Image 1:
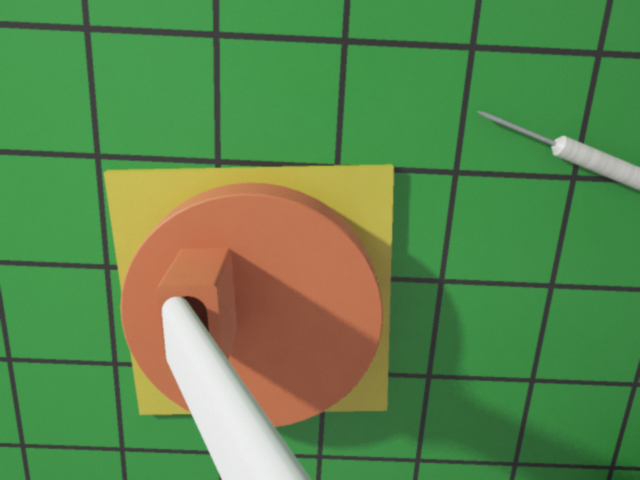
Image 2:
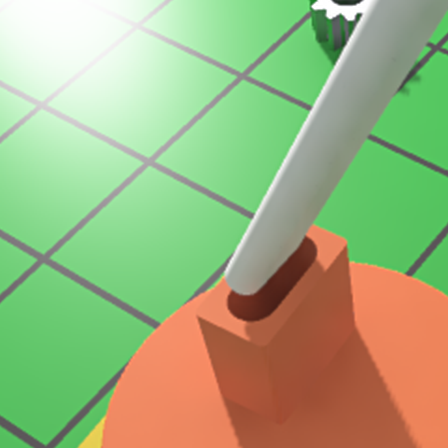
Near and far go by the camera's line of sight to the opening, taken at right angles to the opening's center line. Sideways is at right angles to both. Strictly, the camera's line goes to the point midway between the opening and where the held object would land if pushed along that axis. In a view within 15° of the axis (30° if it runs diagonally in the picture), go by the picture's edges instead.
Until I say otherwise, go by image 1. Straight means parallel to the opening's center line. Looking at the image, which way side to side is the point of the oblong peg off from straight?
Left
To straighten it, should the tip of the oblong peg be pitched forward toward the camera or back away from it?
The tip should be pitched forward toward the camera.
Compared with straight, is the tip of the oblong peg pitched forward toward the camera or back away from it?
The tip is pitched back away from the camera.
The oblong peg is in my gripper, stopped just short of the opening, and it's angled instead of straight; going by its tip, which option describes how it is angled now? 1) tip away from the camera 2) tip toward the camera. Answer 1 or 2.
1
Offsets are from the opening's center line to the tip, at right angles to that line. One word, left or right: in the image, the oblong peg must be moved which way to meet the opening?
right
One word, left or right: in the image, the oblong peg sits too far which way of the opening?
left
